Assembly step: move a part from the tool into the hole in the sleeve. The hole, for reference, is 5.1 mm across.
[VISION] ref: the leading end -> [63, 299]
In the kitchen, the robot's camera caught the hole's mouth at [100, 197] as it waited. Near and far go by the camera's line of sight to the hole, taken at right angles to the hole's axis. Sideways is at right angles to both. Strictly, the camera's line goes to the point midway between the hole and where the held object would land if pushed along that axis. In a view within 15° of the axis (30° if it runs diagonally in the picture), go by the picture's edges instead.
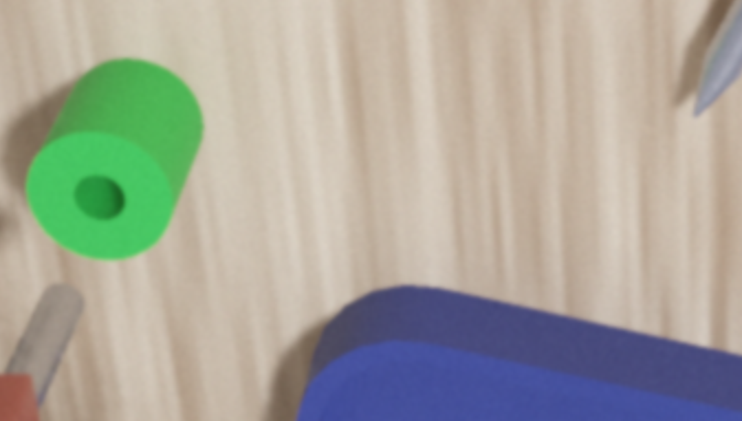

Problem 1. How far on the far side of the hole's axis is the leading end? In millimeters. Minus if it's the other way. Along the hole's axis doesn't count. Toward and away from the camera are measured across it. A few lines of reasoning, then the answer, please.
Leading end at [63, 299], hole at [100, 197]
Gap along the axis ≈ 16.6 mm
Pushed straight in, it lands at [102, 214]
Its miss has a component of 14.1 px to the far side
Scale that way ≈ 8.67 px/mm
Offset = 14.1 / 8.67 = 1.6 mm
So: 1.6
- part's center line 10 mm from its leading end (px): [37, 356]
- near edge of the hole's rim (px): [109, 177]
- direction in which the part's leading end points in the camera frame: [0.00, -0.52, 0.85]
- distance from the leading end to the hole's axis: 1.9 mm
